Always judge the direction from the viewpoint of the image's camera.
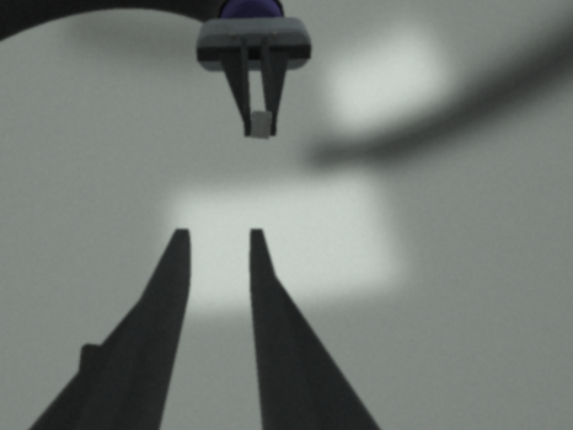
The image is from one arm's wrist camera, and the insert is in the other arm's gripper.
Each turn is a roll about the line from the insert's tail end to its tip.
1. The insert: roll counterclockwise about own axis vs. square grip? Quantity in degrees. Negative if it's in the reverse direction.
-6

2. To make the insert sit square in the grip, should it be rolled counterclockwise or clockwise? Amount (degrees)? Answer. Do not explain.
6 degrees counterclockwise
